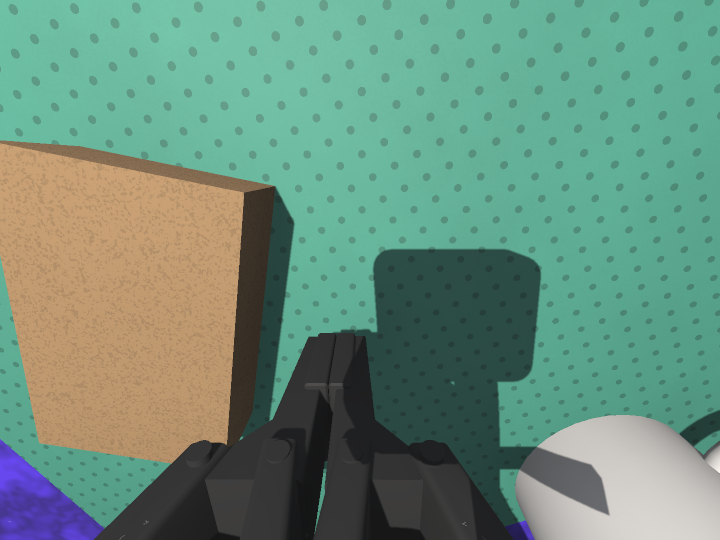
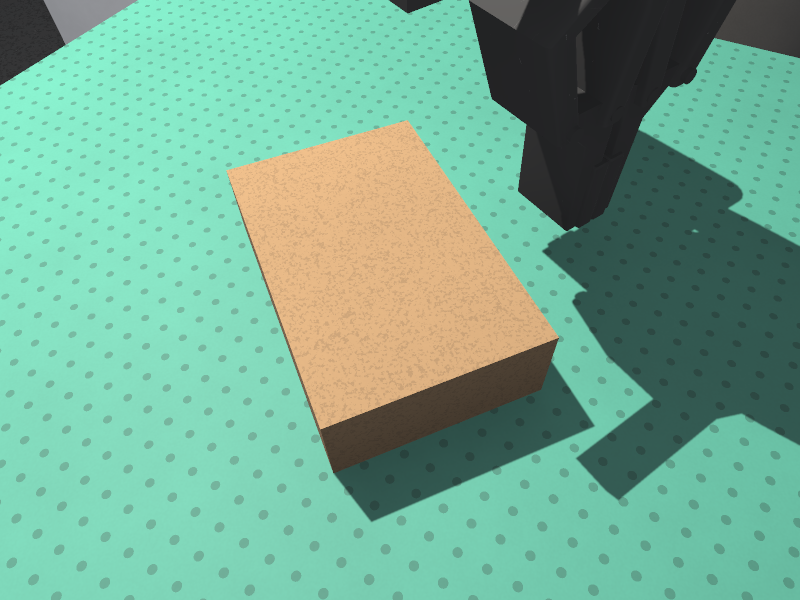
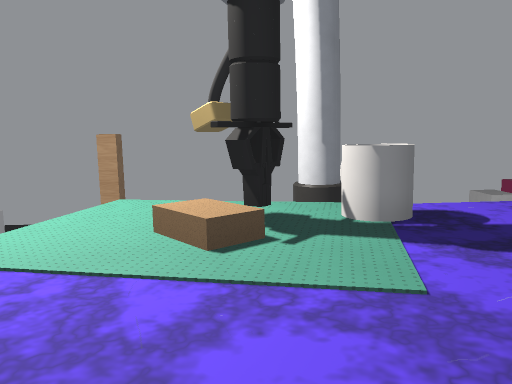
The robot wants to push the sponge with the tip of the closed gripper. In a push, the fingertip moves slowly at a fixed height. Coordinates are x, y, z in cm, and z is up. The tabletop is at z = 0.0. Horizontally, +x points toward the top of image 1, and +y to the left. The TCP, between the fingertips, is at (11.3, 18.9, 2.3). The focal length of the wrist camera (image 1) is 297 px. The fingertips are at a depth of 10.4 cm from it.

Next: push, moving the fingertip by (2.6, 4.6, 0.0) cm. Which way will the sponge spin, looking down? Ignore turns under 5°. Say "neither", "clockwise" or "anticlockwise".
anticlockwise

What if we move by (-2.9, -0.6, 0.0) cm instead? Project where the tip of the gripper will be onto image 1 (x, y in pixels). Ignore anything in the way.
(355, 430)

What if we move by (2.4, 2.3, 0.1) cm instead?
(264, 302)

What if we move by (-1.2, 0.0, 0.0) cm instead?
(339, 394)

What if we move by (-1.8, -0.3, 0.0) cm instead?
(348, 406)
